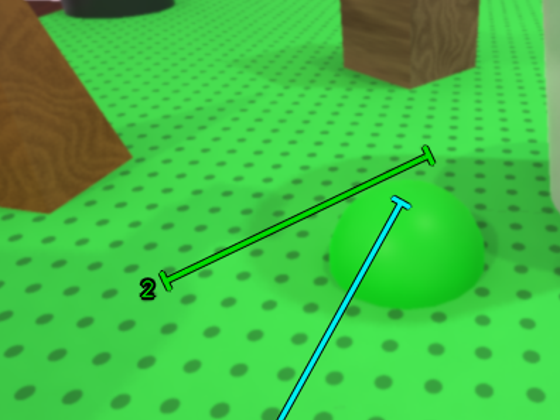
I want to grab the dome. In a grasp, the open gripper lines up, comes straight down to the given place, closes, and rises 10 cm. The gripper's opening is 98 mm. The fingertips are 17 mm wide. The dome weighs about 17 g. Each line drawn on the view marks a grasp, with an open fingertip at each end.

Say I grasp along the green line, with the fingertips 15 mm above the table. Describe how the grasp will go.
A finger catches its edge, and pushes it aside.
